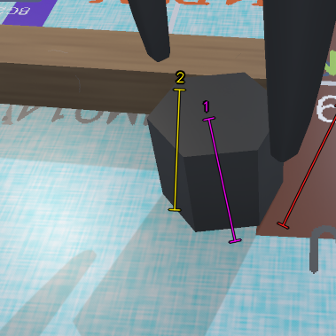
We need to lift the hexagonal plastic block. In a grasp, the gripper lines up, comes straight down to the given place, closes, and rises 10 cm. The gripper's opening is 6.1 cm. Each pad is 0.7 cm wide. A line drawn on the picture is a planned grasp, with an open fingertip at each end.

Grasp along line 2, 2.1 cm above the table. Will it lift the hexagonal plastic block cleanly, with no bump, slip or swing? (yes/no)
no
